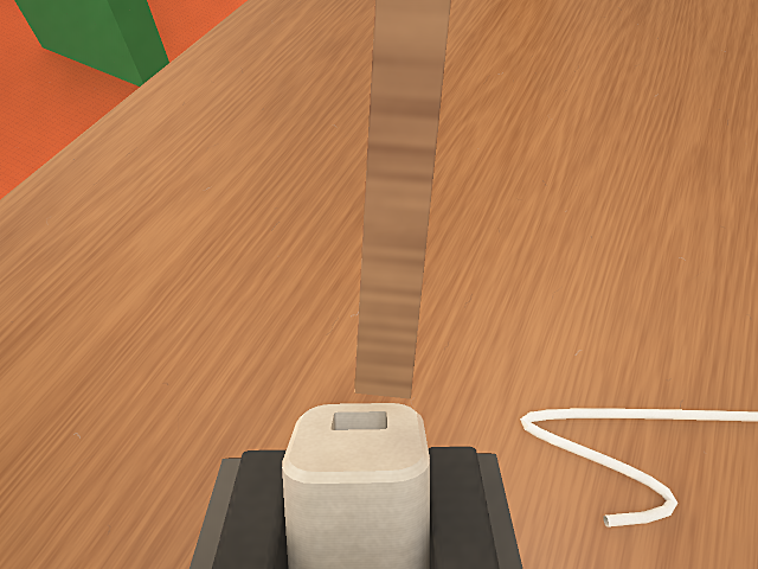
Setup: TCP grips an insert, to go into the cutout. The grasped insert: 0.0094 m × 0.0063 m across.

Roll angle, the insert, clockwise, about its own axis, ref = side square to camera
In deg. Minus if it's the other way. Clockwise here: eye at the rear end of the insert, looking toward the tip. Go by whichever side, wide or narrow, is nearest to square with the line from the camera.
2

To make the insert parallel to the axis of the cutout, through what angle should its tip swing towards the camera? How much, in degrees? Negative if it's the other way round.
10

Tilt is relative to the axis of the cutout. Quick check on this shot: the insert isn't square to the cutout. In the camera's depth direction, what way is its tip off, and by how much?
Away from the camera, 10°

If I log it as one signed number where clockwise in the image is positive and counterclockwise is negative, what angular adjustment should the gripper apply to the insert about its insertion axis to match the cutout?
-5°

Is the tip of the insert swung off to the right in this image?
No.

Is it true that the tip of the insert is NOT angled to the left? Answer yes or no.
no

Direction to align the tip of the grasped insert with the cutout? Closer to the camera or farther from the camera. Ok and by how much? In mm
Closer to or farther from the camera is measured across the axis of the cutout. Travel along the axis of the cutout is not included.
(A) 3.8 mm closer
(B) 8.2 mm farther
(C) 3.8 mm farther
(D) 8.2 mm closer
C
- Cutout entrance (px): [359, 420]
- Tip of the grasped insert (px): [383, 385]
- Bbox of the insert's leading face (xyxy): [353, 372, 412, 399]
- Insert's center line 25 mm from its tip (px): [395, 244]
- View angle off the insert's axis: 57°
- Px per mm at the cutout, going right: 5.6
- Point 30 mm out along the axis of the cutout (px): [354, 255]
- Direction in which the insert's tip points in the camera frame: [-0.07, 0.94, 0.34]
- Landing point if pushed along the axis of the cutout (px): [384, 430]
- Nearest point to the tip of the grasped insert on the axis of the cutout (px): [358, 377]
